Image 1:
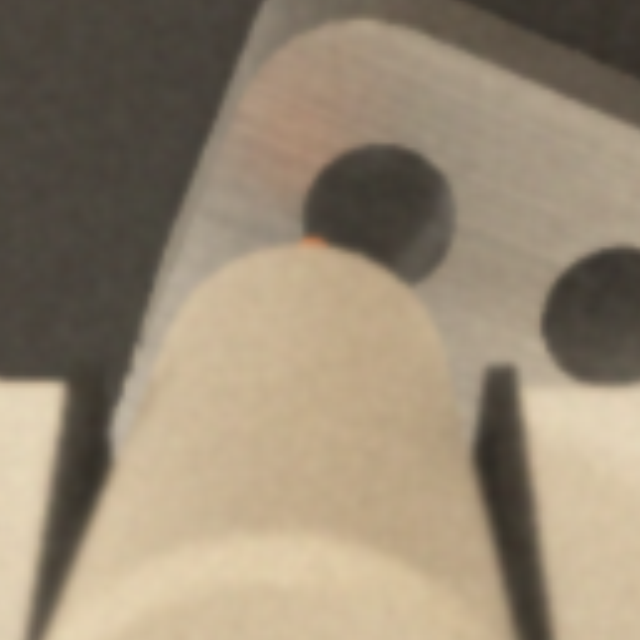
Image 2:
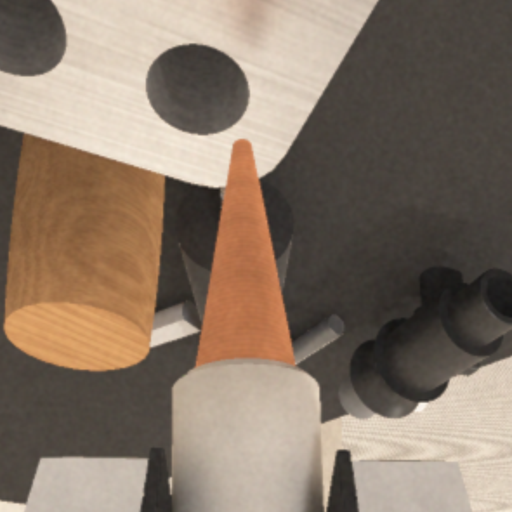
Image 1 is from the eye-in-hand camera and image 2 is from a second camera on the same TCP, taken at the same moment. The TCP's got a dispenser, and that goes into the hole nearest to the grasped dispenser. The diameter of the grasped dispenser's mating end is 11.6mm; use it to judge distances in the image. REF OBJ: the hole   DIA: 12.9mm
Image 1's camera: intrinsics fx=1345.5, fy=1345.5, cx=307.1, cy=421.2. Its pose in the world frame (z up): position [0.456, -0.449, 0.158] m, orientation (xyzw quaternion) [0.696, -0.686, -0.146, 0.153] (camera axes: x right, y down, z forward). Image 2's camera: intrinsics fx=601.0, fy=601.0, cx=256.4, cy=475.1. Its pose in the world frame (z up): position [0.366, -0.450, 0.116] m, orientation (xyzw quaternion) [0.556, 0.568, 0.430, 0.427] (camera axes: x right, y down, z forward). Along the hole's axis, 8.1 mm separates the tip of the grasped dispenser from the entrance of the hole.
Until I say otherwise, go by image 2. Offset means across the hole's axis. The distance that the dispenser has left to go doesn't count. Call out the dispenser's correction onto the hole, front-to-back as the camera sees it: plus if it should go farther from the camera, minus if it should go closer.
+0.6 mm

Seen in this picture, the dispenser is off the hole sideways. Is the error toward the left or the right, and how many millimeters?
Toward the right, 5.6 mm

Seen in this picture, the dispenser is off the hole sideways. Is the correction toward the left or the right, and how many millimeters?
Toward the left, 5.6 mm

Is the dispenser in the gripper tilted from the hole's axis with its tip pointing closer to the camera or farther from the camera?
closer

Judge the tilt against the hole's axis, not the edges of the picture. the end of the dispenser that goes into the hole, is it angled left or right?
left

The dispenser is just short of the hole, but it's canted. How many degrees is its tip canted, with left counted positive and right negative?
+2°
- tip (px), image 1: (312, 252)
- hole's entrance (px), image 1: (379, 220)
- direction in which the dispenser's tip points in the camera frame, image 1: [0.02, -0.36, 0.93]
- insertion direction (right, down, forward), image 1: [-0.01, -0.41, 0.91]
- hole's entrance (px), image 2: (198, 93)
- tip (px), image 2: (242, 146)
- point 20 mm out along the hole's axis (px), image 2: (192, 231)
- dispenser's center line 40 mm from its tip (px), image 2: (247, 470)
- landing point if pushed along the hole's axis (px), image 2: (243, 92)
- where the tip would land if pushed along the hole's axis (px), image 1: (311, 222)

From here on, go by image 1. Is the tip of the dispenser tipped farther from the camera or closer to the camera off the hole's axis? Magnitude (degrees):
farther, 4 degrees

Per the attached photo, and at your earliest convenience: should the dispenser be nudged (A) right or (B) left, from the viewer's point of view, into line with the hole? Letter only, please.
A
